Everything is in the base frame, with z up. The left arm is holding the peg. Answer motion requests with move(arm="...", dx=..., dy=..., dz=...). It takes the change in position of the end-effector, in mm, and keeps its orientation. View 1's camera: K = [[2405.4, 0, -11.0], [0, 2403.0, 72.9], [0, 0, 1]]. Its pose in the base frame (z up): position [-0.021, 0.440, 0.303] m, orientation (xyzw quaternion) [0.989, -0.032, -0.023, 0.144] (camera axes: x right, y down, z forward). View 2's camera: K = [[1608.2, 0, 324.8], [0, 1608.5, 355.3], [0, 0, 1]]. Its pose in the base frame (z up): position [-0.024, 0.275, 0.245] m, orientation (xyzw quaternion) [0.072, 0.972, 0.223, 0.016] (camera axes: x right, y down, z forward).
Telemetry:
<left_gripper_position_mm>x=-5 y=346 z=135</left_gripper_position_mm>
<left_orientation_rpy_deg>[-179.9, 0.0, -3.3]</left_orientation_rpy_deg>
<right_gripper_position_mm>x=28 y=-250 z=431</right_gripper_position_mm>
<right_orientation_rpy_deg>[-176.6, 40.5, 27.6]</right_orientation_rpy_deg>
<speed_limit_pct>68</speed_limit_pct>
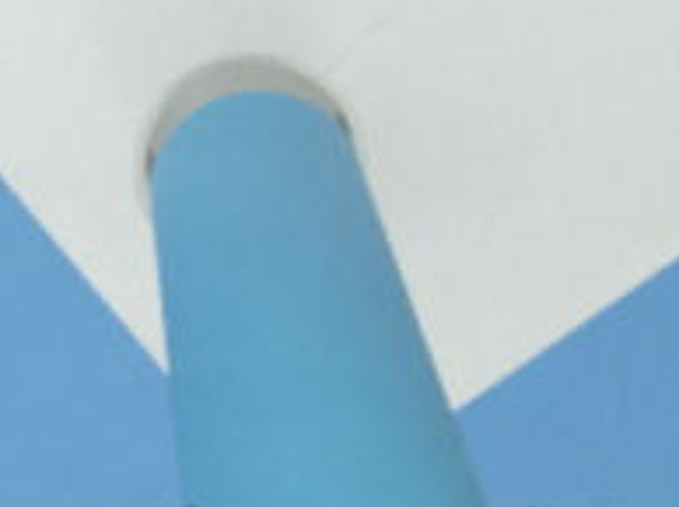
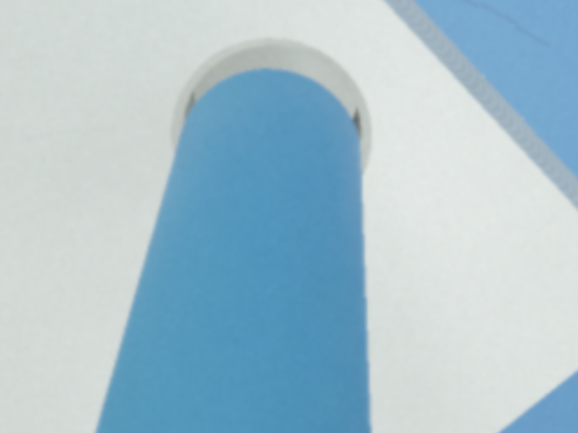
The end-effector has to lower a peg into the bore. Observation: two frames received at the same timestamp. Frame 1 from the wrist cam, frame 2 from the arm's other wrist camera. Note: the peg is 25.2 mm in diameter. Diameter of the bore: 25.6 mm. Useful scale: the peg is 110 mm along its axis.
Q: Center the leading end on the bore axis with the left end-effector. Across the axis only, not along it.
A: move(arm="left", dx=0, dy=0, dz=0)
